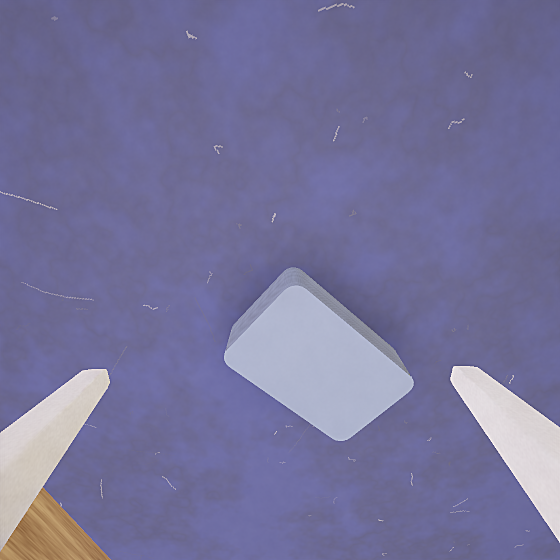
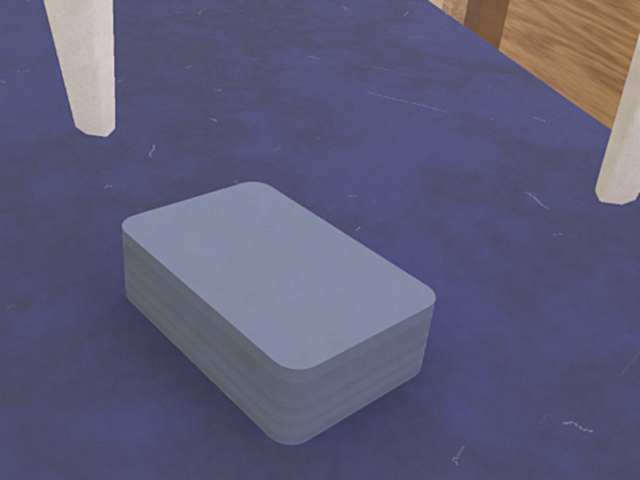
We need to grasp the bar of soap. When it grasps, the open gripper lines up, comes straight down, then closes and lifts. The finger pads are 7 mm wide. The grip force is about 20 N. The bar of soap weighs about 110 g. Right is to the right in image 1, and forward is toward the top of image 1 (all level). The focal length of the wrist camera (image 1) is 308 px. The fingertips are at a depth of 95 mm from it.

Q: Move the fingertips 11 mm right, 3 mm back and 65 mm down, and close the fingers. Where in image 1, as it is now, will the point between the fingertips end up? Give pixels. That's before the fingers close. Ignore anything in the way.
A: (301, 298)

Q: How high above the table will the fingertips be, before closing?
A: 14 mm

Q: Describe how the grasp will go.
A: It slips out as the fingers close.
